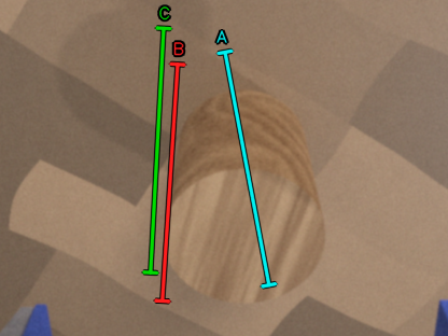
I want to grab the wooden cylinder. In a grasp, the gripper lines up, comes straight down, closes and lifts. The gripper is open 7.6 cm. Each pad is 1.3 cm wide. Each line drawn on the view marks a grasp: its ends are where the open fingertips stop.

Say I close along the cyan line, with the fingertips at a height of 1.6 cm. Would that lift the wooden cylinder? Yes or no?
Yes
